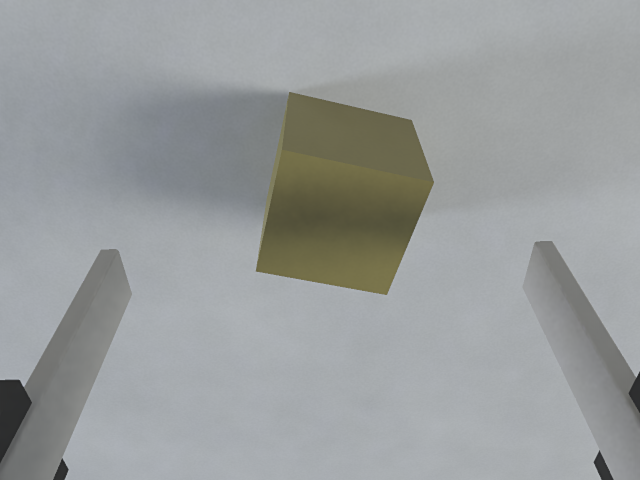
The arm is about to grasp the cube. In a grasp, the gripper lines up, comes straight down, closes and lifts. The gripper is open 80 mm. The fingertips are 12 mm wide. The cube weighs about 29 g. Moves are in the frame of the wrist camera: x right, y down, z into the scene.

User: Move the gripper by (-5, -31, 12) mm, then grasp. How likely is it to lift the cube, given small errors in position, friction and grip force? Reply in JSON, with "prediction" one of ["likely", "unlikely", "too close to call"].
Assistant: {"prediction": "too close to call"}

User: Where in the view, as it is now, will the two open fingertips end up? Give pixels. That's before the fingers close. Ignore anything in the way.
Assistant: (123, 129) and (484, 122)
